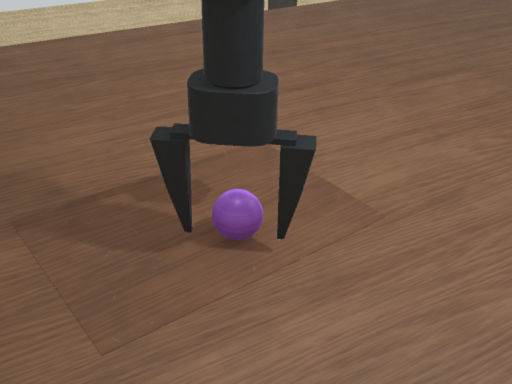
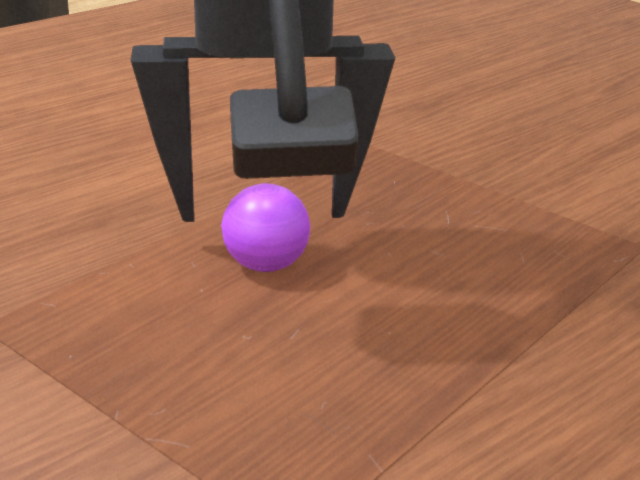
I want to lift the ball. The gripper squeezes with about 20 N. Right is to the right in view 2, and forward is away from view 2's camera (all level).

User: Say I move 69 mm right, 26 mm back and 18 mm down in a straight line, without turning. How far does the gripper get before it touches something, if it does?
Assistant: About 21 mm
